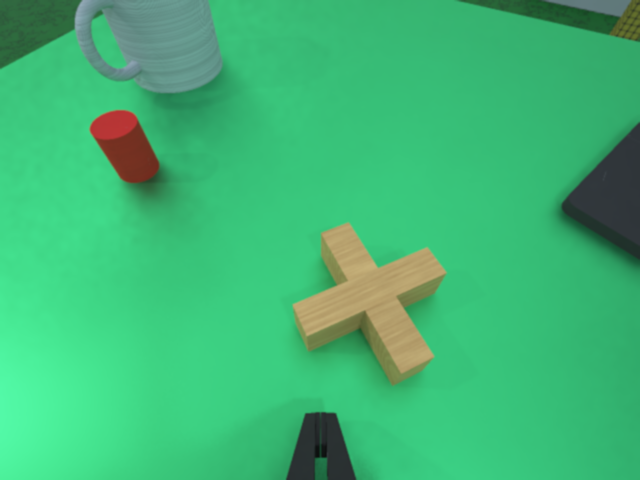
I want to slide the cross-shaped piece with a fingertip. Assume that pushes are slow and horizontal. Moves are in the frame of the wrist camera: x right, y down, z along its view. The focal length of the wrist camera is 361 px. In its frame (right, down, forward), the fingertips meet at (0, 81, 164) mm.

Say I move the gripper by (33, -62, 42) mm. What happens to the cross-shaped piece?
It slides along with almost no turn.

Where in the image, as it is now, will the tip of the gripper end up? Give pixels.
(378, 272)

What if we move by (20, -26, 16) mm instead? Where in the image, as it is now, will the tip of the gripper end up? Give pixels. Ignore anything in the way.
(361, 350)

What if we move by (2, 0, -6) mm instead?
(325, 424)
